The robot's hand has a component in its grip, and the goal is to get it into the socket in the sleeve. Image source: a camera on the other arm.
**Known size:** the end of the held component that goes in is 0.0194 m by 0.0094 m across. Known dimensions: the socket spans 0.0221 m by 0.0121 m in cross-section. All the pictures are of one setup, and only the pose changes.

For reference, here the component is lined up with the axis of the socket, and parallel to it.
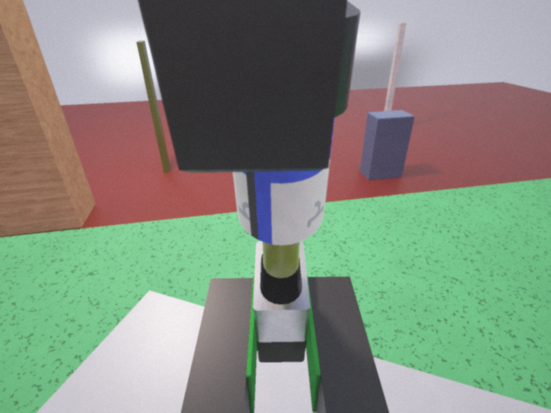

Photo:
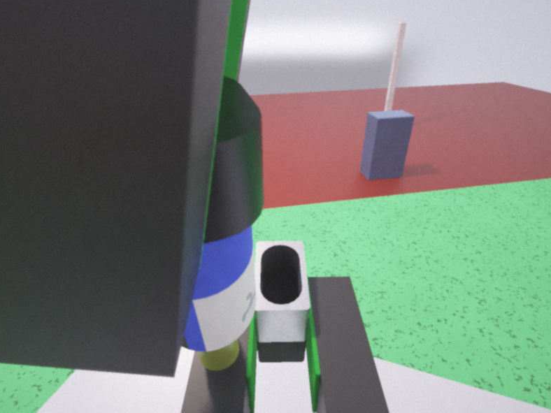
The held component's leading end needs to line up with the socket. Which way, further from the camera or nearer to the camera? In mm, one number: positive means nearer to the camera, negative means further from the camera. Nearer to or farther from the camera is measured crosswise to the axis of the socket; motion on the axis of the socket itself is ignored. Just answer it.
-16.6
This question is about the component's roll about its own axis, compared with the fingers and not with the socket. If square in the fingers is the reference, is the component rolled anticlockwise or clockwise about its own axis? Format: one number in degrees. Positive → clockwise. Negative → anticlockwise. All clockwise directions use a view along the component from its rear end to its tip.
-18
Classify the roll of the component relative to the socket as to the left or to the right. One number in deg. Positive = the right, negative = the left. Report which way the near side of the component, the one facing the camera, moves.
18
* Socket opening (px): (280, 272)
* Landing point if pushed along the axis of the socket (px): (215, 333)
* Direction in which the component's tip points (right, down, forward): [0.00, 0.78, 0.62]

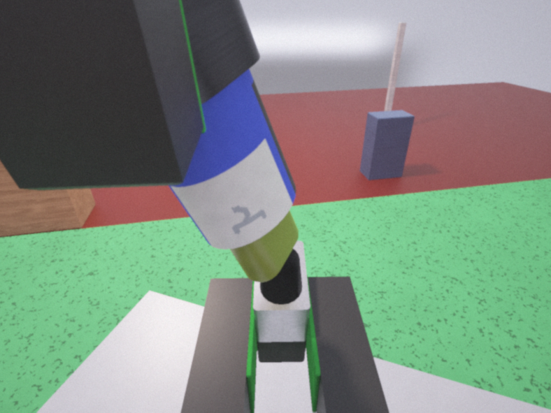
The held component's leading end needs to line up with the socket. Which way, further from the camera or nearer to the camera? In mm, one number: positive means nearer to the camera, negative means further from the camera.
-4.8
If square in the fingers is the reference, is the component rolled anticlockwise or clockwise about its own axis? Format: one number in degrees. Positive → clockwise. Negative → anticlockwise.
30
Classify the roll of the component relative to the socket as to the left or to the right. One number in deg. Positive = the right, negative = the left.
-30
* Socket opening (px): (280, 272)
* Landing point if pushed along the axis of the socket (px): (274, 285)
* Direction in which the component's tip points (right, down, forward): [0.34, 0.75, 0.57]

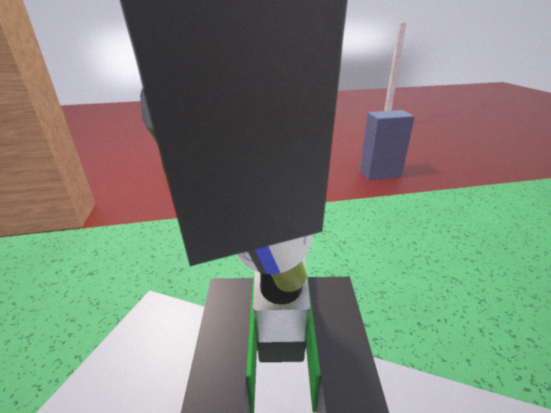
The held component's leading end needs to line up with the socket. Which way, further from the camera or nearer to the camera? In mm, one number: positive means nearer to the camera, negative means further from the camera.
1.5
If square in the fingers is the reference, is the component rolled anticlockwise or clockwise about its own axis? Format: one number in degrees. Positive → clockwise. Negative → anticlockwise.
1
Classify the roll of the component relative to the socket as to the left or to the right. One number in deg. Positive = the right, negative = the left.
19
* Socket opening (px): (280, 272)
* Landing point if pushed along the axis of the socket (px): (284, 268)
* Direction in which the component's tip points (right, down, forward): [0.25, 0.67, 0.70]

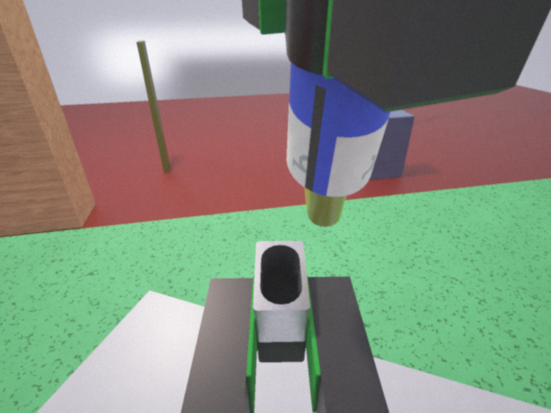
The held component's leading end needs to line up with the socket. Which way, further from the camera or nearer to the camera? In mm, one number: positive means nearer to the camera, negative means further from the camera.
12.7
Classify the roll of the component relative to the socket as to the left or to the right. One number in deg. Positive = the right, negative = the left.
0
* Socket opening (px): (280, 272)
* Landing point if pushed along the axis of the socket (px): (317, 243)
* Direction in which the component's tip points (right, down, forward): [0.00, 0.66, 0.75]

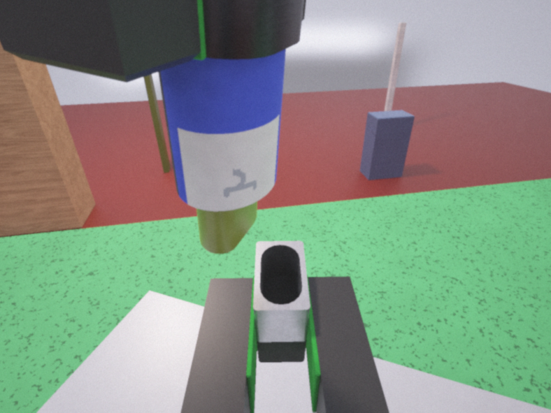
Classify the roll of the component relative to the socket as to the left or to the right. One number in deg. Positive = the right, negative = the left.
-24
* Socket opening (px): (280, 272)
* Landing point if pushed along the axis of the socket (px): (236, 275)
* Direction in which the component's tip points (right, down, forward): [-0.06, 0.79, 0.61]

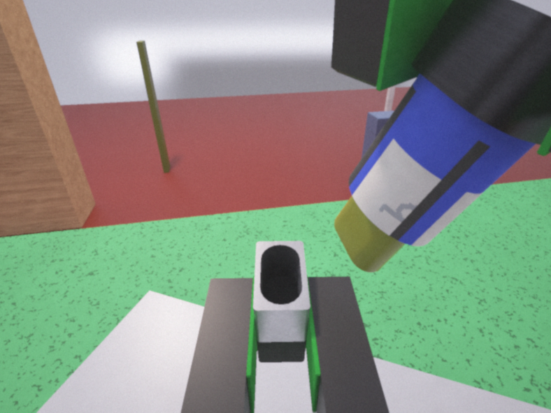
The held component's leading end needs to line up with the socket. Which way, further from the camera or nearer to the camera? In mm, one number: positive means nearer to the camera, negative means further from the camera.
4.5
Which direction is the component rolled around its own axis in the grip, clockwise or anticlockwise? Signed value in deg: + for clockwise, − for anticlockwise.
13
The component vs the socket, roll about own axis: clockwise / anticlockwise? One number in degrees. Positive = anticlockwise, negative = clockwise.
17
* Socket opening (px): (280, 272)
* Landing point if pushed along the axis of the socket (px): (349, 269)
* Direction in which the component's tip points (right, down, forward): [-0.36, 0.69, 0.63]

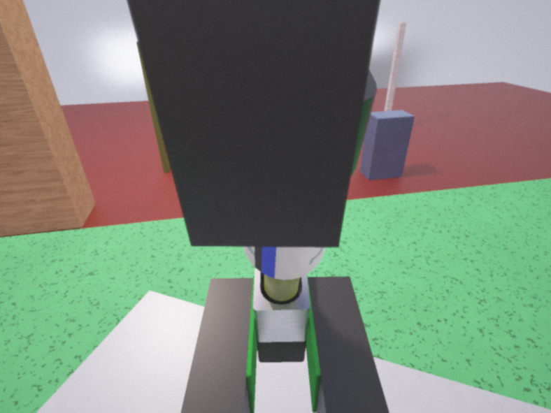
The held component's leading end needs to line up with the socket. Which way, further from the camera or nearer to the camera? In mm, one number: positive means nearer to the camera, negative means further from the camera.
-1.3
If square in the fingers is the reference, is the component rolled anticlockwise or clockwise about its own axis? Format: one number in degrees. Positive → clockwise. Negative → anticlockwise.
0
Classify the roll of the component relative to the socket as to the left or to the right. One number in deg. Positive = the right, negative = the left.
-2
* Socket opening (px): (280, 272)
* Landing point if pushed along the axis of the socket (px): (281, 275)
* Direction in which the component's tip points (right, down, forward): [-0.03, 0.72, 0.69]
